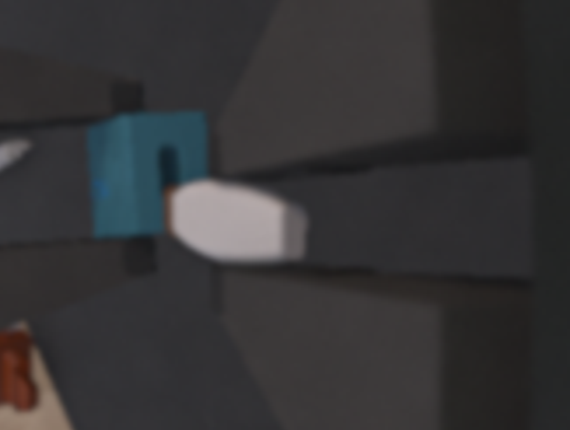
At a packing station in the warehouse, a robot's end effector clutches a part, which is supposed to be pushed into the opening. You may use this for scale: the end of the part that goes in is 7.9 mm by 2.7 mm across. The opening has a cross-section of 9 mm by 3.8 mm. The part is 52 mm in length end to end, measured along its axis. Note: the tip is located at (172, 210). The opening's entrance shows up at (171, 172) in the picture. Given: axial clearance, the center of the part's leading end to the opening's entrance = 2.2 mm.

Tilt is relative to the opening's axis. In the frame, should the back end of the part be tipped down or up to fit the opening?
up
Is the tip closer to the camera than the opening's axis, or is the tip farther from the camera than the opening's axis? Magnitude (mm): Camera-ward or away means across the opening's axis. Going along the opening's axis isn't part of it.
1.7 mm closer
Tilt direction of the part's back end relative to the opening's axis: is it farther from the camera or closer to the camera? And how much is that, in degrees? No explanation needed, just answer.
4.3 degrees closer
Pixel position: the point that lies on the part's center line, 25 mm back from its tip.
(222, 219)
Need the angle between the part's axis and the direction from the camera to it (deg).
16.8
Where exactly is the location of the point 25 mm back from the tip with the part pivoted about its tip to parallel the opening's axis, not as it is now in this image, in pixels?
(232, 203)
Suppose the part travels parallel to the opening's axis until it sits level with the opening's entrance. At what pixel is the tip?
(167, 210)
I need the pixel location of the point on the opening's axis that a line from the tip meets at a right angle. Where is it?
(176, 171)
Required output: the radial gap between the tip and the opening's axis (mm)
6.4
